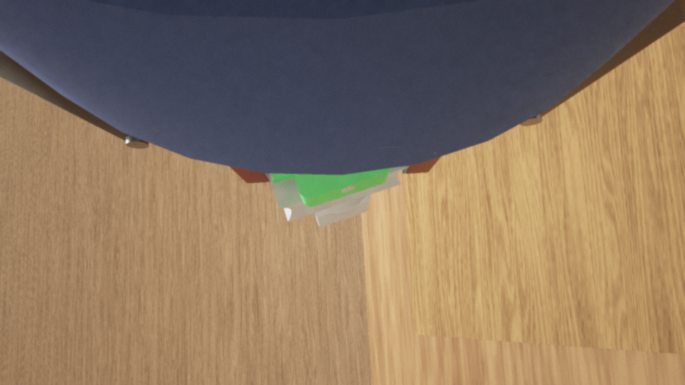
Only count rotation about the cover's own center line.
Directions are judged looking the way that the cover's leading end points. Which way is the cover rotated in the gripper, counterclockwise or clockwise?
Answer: counterclockwise

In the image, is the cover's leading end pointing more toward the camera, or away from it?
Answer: away
